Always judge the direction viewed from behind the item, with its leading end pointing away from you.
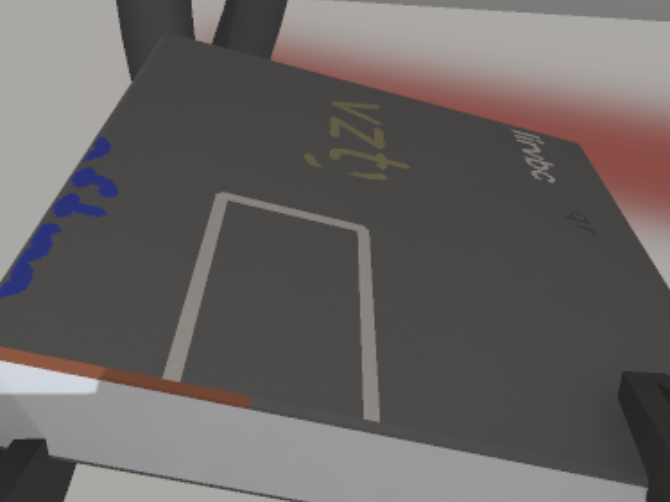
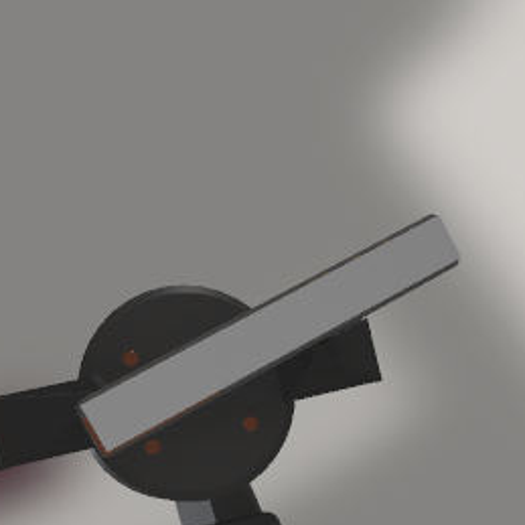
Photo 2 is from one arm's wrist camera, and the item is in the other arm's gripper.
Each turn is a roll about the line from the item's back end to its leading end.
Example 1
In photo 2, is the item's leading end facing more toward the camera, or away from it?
toward
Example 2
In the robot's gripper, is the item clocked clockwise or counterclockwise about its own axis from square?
clockwise
